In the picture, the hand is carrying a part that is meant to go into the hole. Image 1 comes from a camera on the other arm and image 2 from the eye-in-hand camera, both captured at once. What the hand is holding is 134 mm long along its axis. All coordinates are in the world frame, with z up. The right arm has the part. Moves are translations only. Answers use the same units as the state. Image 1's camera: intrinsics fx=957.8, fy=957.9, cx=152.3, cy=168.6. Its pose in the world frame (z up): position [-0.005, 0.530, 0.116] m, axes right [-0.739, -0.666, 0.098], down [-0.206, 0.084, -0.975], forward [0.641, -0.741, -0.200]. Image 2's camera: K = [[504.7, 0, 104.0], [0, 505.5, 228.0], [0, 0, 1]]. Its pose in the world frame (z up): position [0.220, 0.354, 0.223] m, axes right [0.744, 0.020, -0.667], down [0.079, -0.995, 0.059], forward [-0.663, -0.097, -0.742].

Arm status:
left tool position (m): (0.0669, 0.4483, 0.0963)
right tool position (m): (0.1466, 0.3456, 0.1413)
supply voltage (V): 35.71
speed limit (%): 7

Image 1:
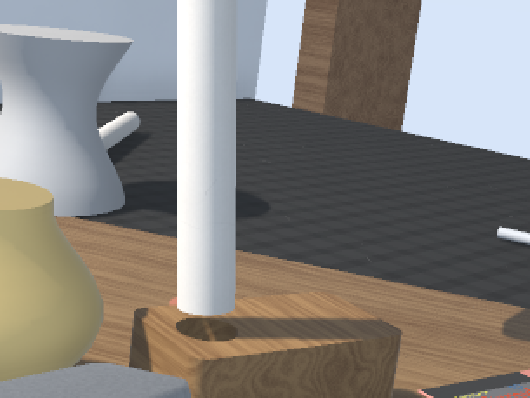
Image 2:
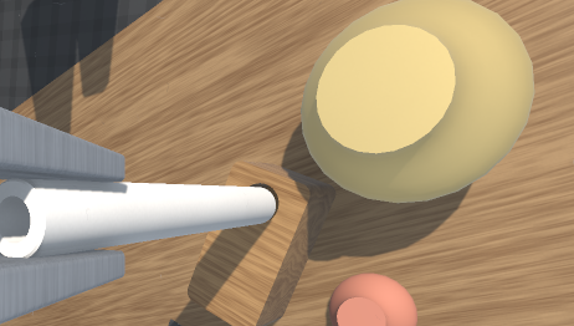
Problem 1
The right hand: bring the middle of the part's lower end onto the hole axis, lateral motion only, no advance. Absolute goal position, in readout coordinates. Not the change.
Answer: (0.1450, 0.3463, 0.1413)
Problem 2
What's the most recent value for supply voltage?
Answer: 35.71 V
